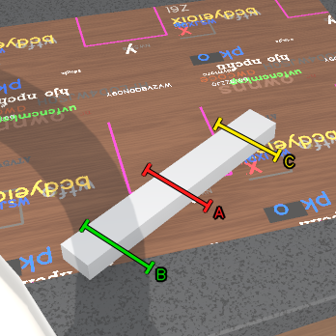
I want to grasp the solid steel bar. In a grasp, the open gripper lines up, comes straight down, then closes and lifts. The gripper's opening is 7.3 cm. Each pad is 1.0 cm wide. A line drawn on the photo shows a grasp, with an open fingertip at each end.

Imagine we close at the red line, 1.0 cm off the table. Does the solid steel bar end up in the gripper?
Yes.
